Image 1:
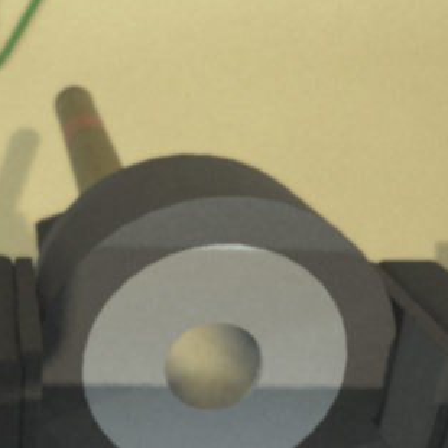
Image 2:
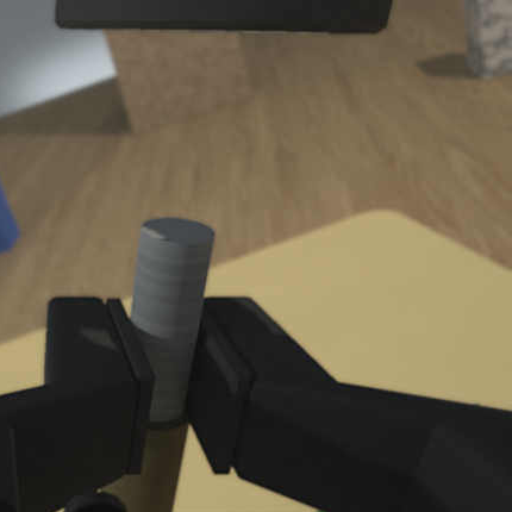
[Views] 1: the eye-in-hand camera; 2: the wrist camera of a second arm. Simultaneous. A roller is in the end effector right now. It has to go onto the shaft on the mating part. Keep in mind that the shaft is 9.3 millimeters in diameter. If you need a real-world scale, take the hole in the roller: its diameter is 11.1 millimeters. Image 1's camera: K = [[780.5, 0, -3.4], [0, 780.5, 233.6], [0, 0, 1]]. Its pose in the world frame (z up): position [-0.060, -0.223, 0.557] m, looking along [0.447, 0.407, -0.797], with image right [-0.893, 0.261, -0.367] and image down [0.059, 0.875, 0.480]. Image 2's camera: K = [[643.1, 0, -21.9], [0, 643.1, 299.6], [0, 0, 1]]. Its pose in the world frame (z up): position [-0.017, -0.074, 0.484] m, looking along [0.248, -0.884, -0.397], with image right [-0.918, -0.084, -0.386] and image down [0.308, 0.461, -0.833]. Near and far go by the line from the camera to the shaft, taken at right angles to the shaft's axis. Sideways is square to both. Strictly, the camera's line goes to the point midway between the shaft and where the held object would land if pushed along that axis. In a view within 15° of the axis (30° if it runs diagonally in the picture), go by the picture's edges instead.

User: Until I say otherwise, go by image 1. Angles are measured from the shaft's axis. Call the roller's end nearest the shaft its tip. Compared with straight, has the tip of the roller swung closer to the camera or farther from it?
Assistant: farther
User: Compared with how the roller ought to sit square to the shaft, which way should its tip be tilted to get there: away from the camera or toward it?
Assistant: Toward it
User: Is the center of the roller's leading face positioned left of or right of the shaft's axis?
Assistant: right
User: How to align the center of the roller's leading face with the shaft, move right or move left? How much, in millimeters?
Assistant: left, 5 mm
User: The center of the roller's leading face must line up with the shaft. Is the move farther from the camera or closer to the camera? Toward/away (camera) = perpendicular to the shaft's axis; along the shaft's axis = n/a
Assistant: farther
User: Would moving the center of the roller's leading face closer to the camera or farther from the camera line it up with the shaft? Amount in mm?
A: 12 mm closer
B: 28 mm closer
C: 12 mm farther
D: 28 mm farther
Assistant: C
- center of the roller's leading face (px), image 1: [177, 296]
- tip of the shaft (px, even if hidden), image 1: [142, 295]
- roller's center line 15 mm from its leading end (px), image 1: [204, 349]
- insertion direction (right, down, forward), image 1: [-0.01, -0.42, 0.91]
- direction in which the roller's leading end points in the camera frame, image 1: [0.01, -0.34, 0.94]
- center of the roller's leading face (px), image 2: [208, 31]
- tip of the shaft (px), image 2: [177, 229]
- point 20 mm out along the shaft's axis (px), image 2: [202, 67]
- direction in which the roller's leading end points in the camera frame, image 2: [-0.02, 0.92, 0.38]
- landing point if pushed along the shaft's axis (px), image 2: [182, 199]
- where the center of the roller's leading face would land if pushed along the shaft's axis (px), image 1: [146, 226]
